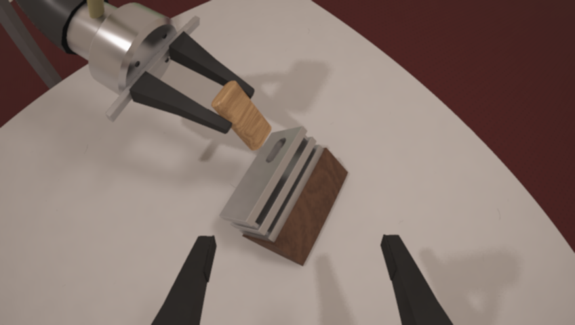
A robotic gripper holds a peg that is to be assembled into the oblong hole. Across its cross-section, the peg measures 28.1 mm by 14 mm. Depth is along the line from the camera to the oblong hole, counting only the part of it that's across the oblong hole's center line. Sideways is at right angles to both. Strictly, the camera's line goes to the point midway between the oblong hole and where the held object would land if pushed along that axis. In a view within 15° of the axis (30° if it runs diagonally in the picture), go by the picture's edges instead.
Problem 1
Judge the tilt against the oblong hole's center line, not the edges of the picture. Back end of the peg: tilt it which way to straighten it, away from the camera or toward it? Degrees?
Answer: Away from the camera, 12°
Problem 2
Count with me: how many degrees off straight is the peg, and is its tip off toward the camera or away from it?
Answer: 12 degrees, away from the camera.
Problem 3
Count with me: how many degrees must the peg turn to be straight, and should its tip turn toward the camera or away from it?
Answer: 12 degrees, toward the camera.
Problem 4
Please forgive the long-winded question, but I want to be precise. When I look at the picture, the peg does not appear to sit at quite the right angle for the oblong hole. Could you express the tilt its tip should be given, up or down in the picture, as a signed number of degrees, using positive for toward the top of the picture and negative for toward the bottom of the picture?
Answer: +5°
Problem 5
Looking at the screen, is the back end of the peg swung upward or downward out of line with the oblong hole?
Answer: upward
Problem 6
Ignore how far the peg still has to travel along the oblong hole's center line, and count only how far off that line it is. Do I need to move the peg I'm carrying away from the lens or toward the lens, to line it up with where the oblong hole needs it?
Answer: I need to move it away from the lens.
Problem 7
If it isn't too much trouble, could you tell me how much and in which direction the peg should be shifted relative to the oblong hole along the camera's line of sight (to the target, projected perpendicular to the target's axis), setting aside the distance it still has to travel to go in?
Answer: 4 mm away from the camera
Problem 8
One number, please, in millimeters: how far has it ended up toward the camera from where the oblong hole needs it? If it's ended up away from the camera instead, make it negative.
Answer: +4 mm
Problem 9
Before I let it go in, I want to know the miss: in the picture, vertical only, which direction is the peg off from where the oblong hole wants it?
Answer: Down
